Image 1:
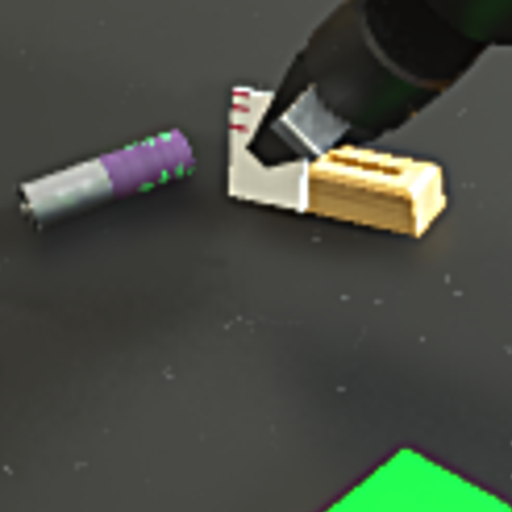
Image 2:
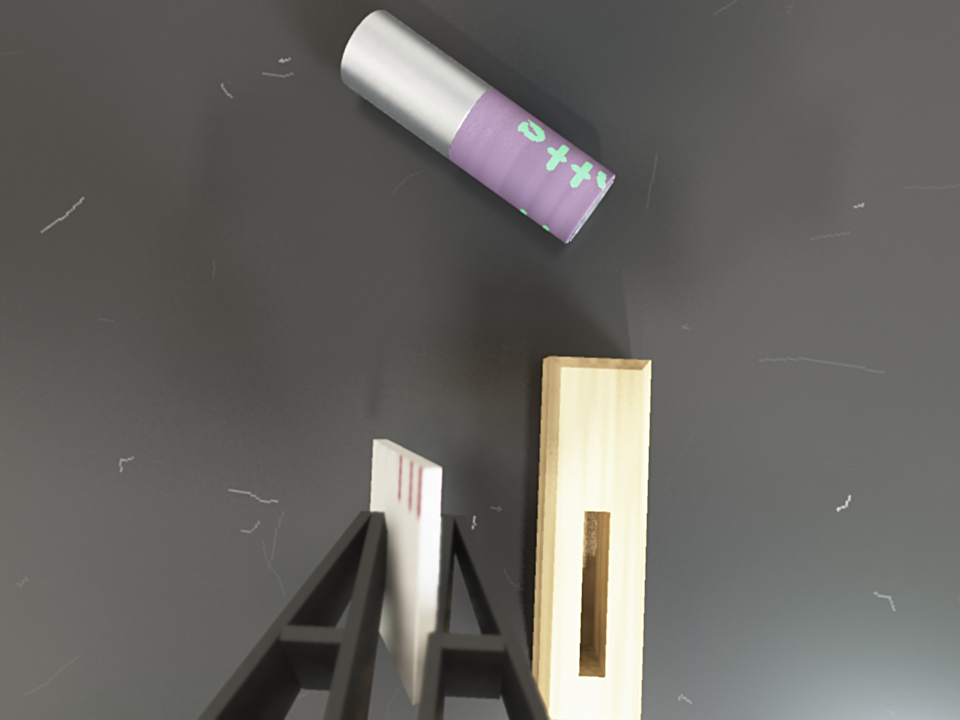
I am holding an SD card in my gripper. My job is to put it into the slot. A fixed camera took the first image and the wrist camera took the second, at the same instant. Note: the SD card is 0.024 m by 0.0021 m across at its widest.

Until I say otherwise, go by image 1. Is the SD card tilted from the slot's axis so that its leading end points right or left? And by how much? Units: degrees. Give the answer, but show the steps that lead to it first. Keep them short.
Leading end at (266, 202)
30 mm back along its center line: (270, 102)
If it were straight, that would be at (251, 116)
The difference has a component of 20.5 px right
At about 3.63 px/mm, that's 20.5 / 3.63 = 5.6 mm
Its tail end leans asin(5.6 / 30) = 11° that way, so its leading end points left
=> 11° left
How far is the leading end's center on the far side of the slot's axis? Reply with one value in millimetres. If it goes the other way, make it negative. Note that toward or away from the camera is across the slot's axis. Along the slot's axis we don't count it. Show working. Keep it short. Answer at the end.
Image 1: leading end at (266, 202), slot at (364, 165)
Image 2: leading end at (376, 519), slot at (594, 593)
Let g be the gap along the axis, d the offset away from image 1's camera, and s the offset to the right in image 1
s ≈ -29.3 mm
In image 1 it looks -6.5 mm out along the axis: 0.82 g + 0.57 d + 0.02 s = -6.5
In image 2 it looks -24.8 mm across the axis (right is positive): 0.99 d + 0.14 s = -24.8
Solving: g = 7.3 mm, d = -20.9 mm
=> -20.9
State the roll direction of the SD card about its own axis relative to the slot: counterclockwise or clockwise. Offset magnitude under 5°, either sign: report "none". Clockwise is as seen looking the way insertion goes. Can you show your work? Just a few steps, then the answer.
Across its leading end, its midline runs from (231, 194) to (303, 210)
Matched to the slot, that would run from (231, 194) to (303, 210)
So it's rolled about 0°
=> none
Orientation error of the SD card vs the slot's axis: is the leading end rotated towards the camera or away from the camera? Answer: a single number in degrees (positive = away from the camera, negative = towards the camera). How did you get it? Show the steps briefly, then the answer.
If it were straight, the SD card would be seen about 55° from end-on
It's seen about 72° from end-on
Its tail end leans 72 - 55 = 17° away from the camera, so its leading end points towards the camera
=> -17
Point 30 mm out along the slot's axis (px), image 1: (352, 81)
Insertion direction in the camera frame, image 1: [0.02, 0.84, 0.54]
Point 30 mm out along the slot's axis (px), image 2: (636, 682)
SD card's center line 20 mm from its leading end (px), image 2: (403, 554)
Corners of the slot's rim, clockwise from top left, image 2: (583, 510), (610, 511), (605, 678), (578, 676)
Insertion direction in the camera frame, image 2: [0.02, 0.03, 1.00]
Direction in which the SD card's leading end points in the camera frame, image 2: [-0.32, 0.03, 0.95]
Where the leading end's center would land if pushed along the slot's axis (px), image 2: (384, 510)
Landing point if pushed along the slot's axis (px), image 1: (270, 222)
